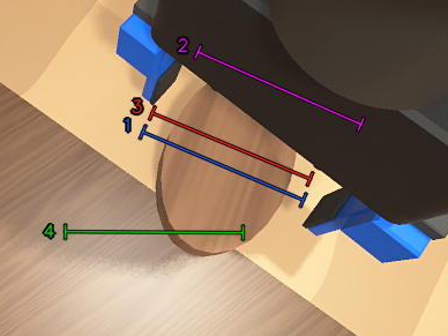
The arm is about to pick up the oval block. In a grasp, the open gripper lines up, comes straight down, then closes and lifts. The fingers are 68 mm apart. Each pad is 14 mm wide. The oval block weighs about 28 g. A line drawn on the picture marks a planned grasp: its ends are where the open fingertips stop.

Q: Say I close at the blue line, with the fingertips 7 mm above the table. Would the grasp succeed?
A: Yes
